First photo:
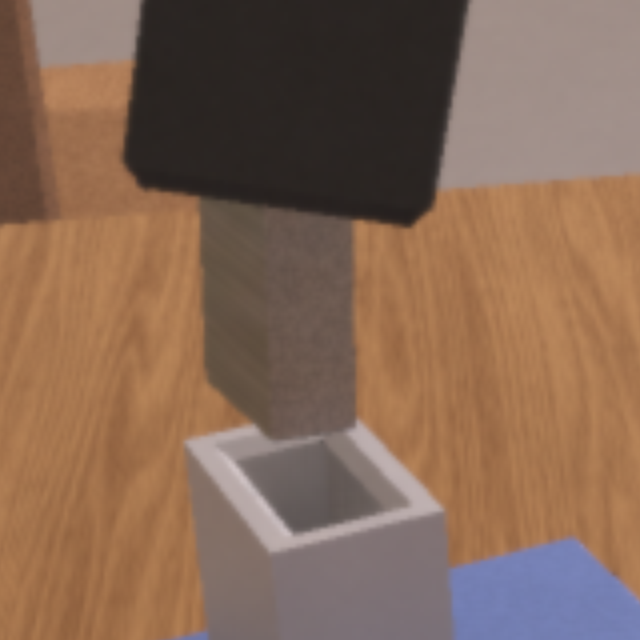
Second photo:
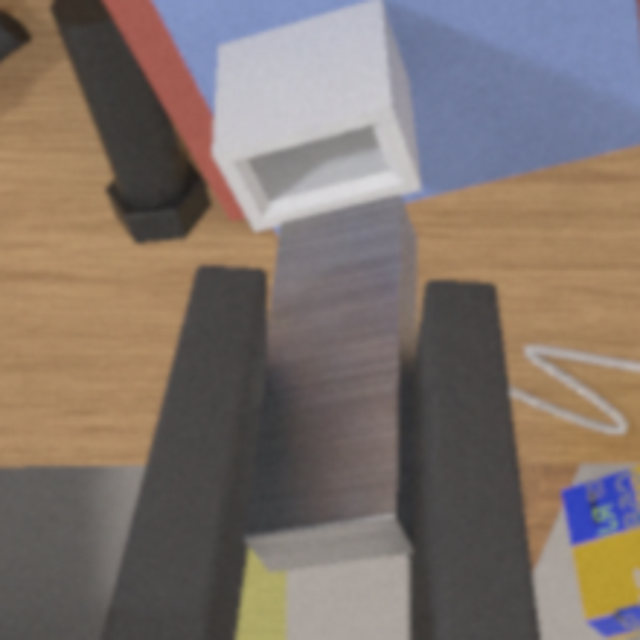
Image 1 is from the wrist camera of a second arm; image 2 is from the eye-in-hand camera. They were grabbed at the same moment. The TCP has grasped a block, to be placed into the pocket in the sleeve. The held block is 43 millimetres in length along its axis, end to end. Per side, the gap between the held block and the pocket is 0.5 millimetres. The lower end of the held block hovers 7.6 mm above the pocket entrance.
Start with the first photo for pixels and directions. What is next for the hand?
Swing the block's back end 4 degrees left and 5 degrees to the near side, pivoting on its tip. Shift the block 1.8 mm right and 3.3 mm to the far side. Then slide it straight in.
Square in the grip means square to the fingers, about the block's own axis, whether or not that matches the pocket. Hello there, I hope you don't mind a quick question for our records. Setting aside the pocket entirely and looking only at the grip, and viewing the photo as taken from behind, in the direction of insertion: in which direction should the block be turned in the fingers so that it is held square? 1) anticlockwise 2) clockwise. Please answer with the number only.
2
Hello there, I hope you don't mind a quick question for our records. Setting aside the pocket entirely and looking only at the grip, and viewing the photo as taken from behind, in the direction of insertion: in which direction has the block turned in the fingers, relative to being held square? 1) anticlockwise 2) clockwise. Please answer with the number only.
1
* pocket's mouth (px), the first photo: (309, 473)
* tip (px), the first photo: (278, 405)
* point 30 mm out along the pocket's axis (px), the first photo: (272, 109)
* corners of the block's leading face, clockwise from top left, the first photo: (205, 382), (285, 370), (356, 430), (271, 443)
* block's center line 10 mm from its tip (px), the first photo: (275, 280)
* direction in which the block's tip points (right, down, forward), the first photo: [0.02, 0.93, 0.36]
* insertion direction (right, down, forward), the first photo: [0.08, 0.90, 0.44]
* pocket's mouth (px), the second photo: (319, 172)
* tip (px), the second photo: (348, 227)
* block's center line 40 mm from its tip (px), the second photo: (331, 515)
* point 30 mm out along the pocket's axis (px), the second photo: (325, 371)
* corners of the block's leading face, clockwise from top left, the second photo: (280, 221), (400, 192), (416, 234), (300, 260)
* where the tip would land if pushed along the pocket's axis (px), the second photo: (346, 182)
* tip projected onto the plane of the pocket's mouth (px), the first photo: (288, 494)
